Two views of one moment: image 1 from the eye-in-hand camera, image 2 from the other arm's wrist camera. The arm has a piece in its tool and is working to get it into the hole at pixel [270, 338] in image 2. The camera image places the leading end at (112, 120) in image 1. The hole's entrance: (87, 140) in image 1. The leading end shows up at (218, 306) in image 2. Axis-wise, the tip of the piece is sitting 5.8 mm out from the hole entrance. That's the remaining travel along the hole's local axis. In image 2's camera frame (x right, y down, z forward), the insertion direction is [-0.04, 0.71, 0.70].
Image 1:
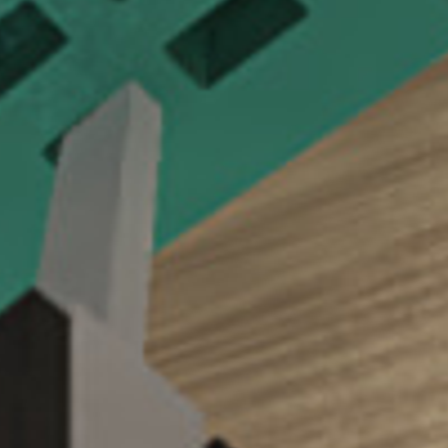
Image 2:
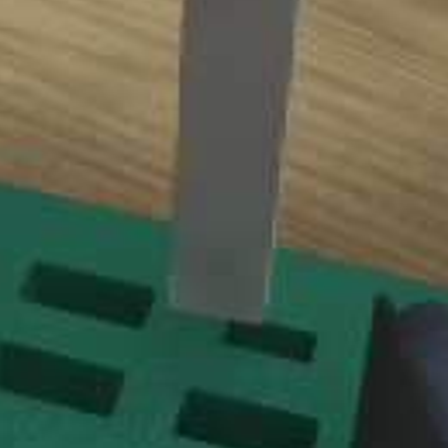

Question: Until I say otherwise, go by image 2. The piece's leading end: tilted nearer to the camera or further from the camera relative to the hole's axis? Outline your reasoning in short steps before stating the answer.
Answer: If it were straight, the piece would be seen about 46° from end-on
It's seen about 48° from end-on
Its rear end leans 48 - 46 = 2° further from the camera, so its leading end points nearer to the camera
=> nearer
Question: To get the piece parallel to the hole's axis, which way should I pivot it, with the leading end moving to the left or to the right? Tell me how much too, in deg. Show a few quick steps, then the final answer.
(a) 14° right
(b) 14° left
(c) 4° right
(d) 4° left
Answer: Leading end at (218, 306)
30 mm back along its center line: (233, 119)
If it were straight, that would be at (249, 126)
The difference has a component of 17.3 px to the left
At about 8.44 px/mm, that's 17.3 / 8.44 = 2.0 mm
Its rear end leans asin(2.0 / 30) = 4° that way, so its leading end points to the right
=> d
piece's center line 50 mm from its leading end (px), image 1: (80, 363)
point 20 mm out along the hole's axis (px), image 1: (64, 225)
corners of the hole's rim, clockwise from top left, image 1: (38, 150), (107, 98), (138, 129), (69, 180)
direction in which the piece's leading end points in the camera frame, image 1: [0.13, -0.43, 0.89]
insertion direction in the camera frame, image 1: [0.19, -0.45, 0.87]
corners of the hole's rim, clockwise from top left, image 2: (228, 312), (319, 334), (312, 365), (220, 342)
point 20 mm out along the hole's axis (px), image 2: (294, 230)
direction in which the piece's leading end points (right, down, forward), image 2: [0.02, 0.75, 0.67]
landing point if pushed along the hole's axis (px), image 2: (212, 336)
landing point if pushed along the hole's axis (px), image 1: (118, 98)
